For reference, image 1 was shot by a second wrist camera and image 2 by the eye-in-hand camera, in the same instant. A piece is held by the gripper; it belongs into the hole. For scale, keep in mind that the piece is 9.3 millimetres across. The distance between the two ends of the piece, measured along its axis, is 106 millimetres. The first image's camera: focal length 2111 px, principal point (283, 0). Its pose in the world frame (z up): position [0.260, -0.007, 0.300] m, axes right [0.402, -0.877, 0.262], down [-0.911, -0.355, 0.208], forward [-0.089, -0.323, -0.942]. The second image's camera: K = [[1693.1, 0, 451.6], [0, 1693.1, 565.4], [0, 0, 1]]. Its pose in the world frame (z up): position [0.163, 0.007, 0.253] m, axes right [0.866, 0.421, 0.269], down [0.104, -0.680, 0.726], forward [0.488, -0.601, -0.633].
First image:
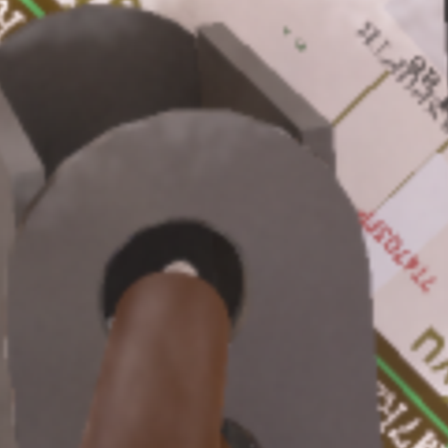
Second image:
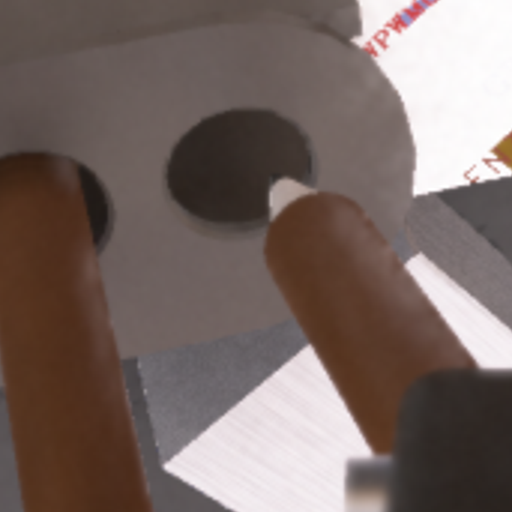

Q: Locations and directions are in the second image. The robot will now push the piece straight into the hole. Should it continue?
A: Not yet. Swing the piece's back end 5° left and 15° away from the camera, pivoting on its leading end. Shift the piece 3 mm left. Then slide it straight in.
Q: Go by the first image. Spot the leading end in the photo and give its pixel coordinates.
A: (182, 262)
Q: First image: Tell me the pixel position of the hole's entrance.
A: (176, 294)
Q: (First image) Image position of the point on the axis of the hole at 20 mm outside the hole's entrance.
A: (230, 380)
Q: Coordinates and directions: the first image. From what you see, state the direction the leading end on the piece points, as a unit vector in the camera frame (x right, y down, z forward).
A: [0.00, -0.18, 0.98]
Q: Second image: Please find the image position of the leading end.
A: (274, 178)
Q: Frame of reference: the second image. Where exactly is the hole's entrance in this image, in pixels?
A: (241, 176)
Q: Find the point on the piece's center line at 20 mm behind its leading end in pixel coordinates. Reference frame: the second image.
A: (329, 260)
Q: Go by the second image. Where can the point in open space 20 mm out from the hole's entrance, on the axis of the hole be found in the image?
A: (287, 318)
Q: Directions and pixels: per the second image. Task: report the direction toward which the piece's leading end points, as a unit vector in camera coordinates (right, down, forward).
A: [-0.30, -0.52, 0.80]
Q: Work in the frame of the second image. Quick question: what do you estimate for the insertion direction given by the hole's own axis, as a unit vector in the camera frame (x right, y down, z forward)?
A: [-0.27, -0.73, 0.63]
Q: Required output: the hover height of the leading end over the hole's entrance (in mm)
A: 0
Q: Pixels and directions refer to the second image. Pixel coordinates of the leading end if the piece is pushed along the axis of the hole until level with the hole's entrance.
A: (274, 176)
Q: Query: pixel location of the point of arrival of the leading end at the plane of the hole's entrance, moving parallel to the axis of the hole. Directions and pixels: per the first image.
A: (181, 261)
